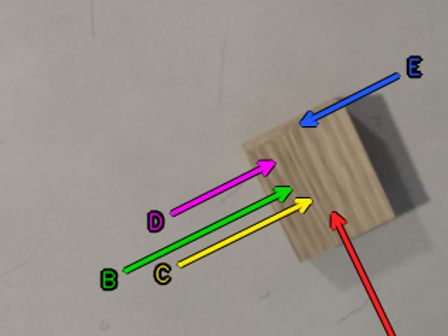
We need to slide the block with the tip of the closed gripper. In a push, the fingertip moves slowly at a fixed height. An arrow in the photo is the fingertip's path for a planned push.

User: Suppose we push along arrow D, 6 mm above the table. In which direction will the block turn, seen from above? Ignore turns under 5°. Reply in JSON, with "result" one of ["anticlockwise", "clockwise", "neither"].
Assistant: {"result": "clockwise"}

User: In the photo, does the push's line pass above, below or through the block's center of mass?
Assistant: Above it

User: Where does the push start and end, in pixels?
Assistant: From (172, 213) to (272, 163)
